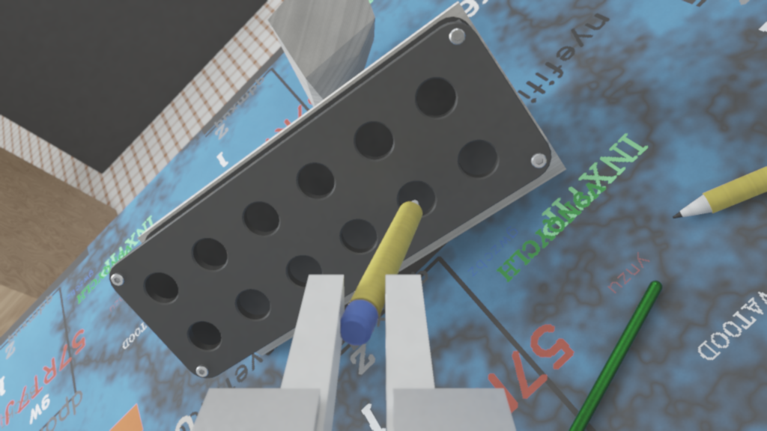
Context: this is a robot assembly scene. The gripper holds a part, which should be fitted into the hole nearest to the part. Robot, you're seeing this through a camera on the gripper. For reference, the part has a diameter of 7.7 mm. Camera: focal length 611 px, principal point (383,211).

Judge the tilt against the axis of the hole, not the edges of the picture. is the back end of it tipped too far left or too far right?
left
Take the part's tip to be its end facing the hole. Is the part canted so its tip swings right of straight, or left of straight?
Right
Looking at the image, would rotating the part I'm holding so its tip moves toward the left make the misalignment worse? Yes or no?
No
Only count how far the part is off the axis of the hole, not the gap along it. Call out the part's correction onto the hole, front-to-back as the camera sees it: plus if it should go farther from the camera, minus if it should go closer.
+1 mm
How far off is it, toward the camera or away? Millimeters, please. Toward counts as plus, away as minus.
+1 mm
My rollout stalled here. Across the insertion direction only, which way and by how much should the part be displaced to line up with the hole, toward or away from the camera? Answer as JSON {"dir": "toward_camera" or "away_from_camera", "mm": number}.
{"dir": "away_from_camera", "mm": 1}
